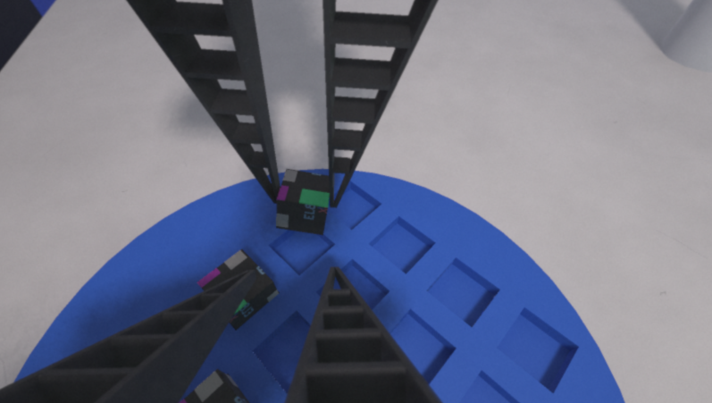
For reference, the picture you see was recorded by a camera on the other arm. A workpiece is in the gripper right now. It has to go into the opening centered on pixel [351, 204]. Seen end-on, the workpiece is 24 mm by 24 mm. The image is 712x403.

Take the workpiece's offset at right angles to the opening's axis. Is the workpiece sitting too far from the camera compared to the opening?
No
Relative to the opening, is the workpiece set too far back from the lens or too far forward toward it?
Too far forward toward the lens, 9 mm.
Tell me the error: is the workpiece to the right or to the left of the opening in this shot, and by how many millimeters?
To the left, 27 millimeters
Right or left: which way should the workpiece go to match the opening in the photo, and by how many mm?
Right, 27 mm
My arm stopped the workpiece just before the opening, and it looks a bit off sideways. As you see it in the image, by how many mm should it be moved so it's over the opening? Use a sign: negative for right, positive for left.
-27 mm
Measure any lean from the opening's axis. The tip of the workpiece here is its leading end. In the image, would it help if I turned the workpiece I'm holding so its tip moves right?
Yes
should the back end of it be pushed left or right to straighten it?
left
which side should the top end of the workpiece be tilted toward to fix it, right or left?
left
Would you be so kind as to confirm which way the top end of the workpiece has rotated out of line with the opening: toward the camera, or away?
Away
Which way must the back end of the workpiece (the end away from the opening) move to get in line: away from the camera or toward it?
Toward it
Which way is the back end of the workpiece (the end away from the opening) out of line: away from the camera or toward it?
Away from the camera
